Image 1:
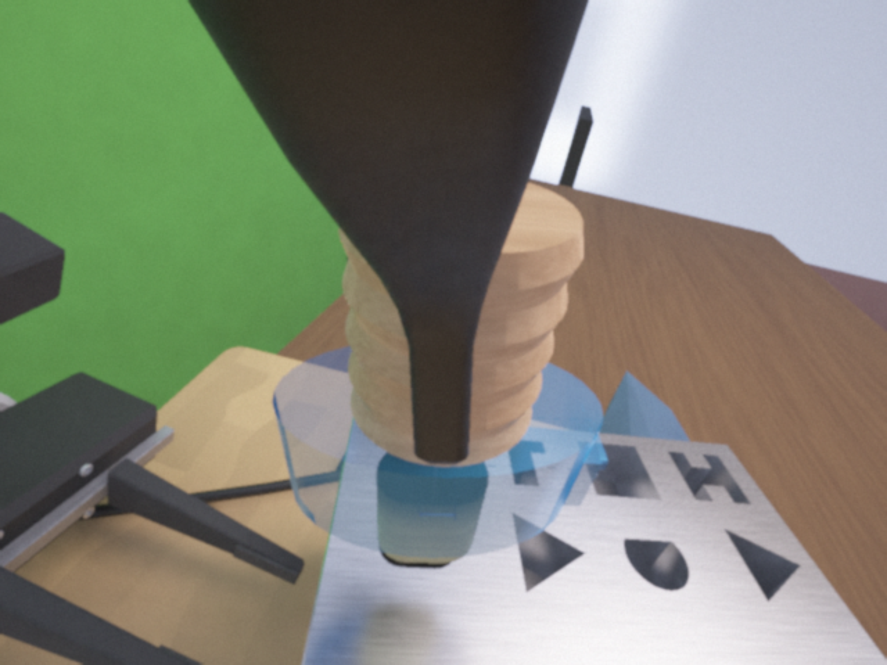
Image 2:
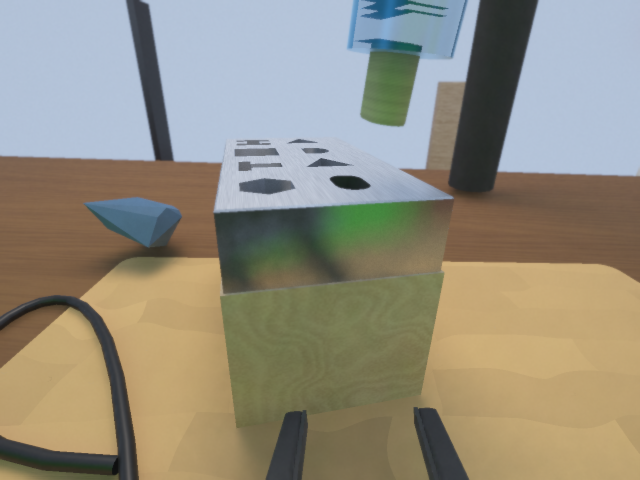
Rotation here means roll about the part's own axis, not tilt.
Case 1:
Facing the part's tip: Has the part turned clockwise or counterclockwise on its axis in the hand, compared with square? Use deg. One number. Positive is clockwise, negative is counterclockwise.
5
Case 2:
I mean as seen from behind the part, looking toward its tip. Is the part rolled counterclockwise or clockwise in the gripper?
counterclockwise
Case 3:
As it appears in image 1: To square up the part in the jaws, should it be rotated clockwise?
yes
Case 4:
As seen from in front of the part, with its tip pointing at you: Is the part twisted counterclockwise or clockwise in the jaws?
clockwise
